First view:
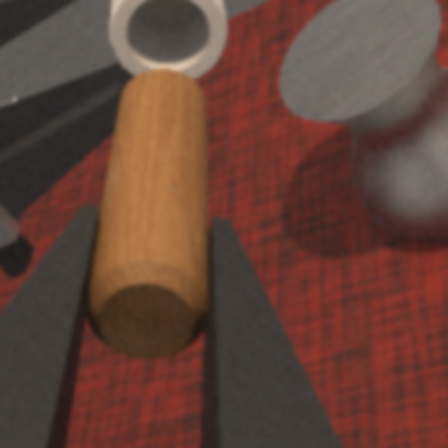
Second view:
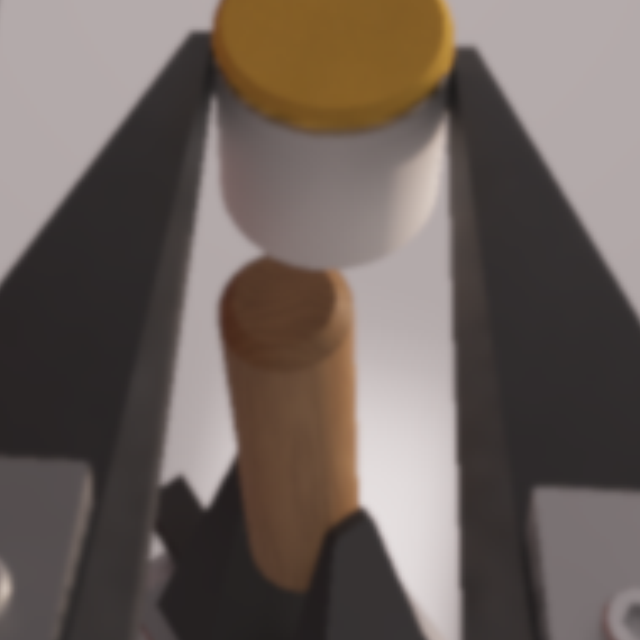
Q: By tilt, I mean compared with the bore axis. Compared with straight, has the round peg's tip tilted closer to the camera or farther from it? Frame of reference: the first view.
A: Farther from the camera.

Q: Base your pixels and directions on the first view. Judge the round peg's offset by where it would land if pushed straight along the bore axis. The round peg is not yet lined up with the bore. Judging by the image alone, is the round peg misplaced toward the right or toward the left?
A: Toward the left

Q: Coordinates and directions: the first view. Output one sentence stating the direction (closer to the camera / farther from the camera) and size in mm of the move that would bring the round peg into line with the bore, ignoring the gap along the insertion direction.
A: Move it 6 mm closer to the camera.

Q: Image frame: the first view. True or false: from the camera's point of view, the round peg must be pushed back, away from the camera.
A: False

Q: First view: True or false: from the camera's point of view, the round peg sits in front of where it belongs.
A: False

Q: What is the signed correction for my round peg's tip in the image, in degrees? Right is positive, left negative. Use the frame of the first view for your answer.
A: -2°

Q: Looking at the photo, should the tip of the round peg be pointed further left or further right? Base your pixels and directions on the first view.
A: It should be pointed further left.
